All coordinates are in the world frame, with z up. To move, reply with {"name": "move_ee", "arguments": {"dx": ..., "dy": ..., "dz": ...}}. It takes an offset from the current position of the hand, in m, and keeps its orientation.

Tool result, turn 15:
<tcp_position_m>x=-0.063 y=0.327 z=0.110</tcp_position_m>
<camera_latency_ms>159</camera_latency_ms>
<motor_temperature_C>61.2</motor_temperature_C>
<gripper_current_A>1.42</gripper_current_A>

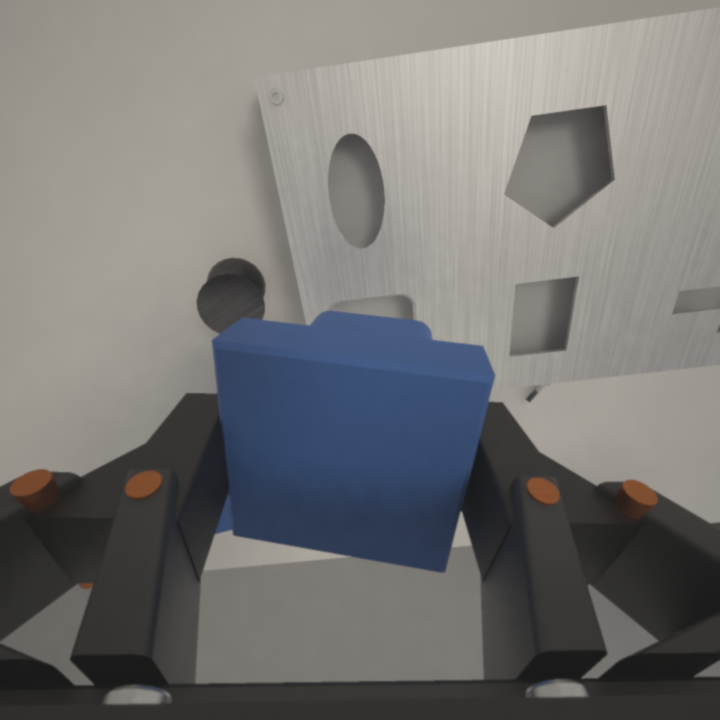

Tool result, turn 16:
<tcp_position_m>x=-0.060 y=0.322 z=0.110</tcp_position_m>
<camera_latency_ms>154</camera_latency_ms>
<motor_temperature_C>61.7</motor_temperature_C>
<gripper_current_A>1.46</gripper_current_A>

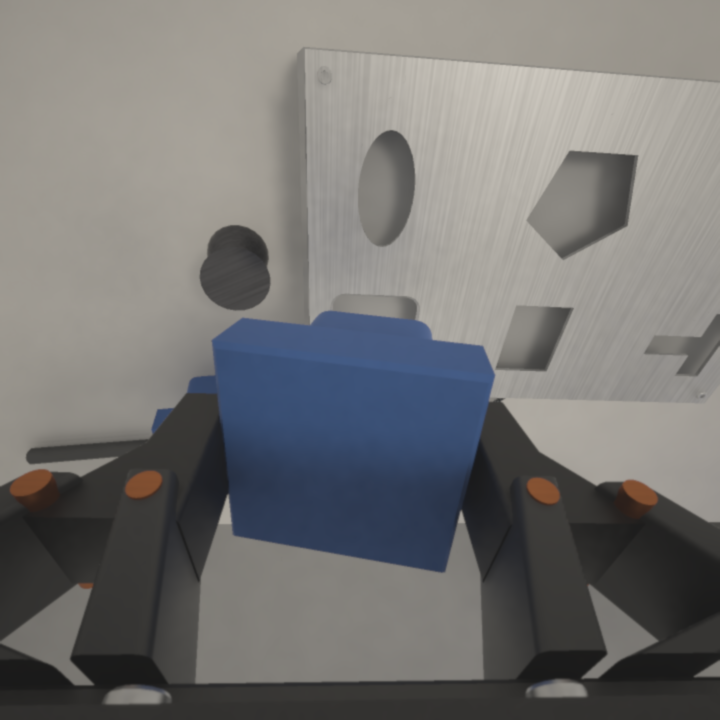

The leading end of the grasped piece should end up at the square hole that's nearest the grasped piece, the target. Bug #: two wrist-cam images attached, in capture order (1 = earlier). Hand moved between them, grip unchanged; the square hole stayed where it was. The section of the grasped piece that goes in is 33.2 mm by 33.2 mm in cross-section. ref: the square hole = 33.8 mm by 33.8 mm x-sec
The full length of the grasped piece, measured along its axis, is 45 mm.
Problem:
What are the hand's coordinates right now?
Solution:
x=-0.060 y=0.322 z=0.110
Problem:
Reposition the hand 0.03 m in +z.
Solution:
{"name": "move_ee", "arguments": {"dx": 0.000, "dy": 0.000, "dz": 0.030}}
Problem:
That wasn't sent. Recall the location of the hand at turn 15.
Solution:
x=-0.063 y=0.327 z=0.110
